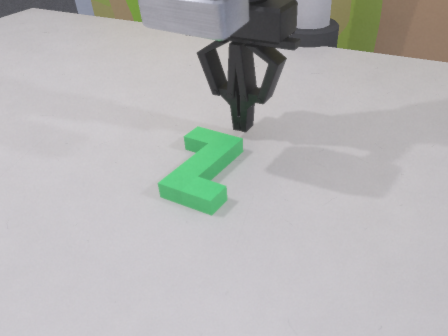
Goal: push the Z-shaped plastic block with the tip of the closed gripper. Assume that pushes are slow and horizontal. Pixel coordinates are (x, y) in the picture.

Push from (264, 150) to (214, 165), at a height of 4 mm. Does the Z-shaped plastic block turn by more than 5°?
Yes
